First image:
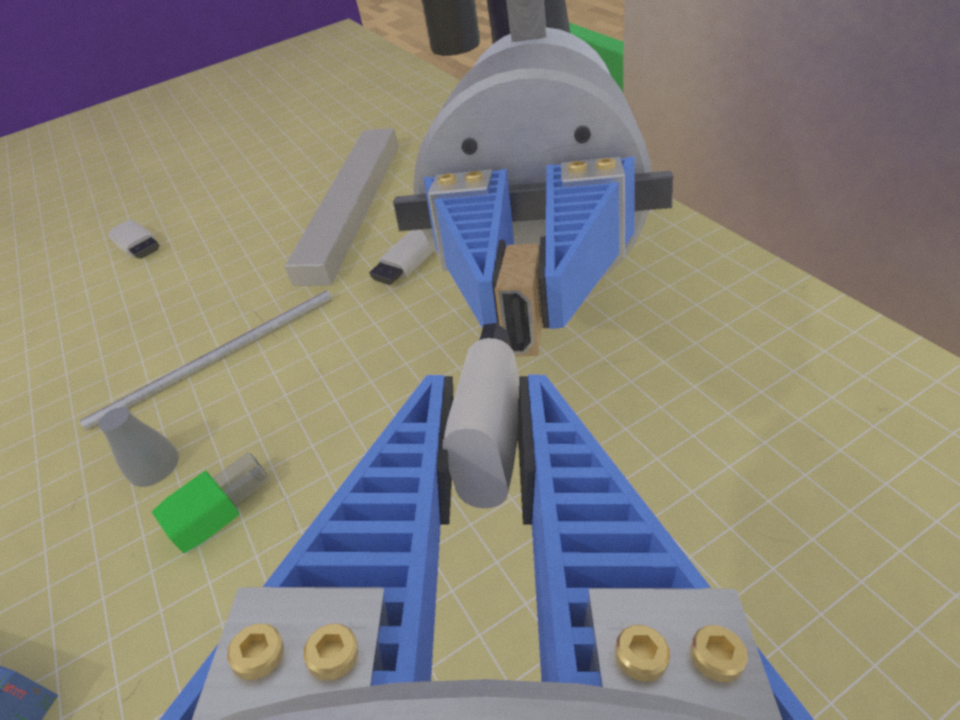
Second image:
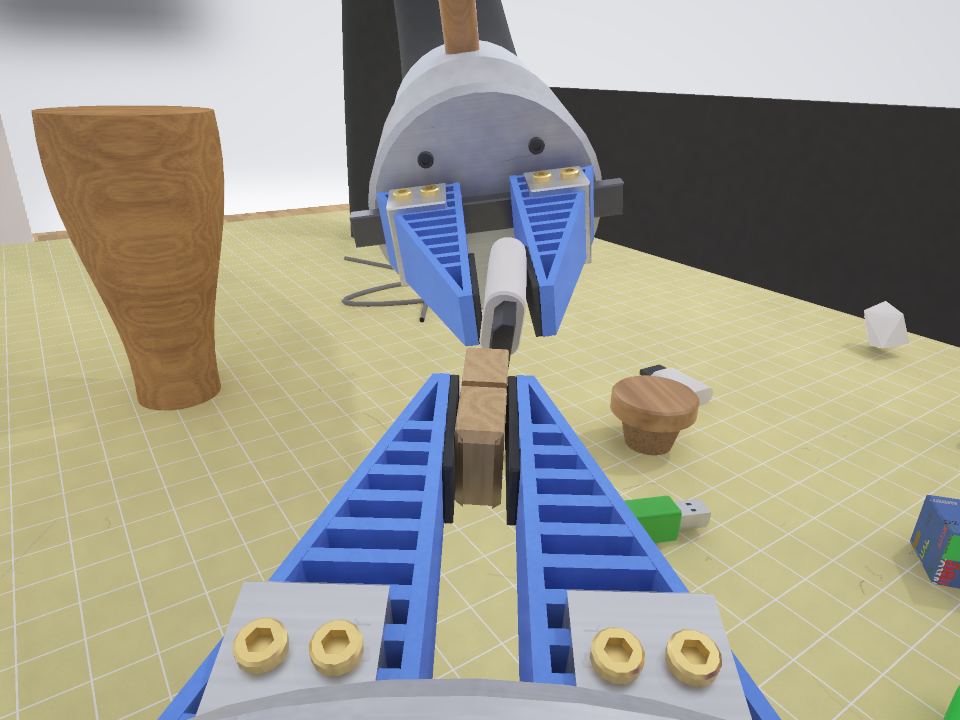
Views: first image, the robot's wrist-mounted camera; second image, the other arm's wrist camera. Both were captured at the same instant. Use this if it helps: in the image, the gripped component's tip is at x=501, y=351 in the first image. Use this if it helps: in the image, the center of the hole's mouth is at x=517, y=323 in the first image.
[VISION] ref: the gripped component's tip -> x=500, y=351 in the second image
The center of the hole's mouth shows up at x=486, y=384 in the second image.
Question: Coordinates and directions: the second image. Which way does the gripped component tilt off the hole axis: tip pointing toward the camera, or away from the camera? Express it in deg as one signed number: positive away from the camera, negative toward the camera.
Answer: 1

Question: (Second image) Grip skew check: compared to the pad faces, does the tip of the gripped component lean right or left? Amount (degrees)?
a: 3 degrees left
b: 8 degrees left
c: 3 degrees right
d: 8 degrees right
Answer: b

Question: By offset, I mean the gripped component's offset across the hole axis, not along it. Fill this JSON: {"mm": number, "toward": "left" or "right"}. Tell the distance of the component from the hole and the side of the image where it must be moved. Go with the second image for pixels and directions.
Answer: {"mm": 2.3, "toward": "left"}

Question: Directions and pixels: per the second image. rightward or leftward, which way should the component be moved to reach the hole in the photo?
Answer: leftward
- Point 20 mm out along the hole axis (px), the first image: x=507, y=375
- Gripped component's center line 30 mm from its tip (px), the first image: x=480, y=447
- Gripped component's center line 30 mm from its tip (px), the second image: x=505, y=278
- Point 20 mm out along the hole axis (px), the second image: x=491, y=328
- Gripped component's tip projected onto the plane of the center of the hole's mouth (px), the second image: x=498, y=385
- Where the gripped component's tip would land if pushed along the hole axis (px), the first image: x=507, y=323

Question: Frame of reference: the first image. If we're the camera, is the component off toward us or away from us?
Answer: away from us

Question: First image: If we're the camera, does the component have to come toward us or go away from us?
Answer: toward us
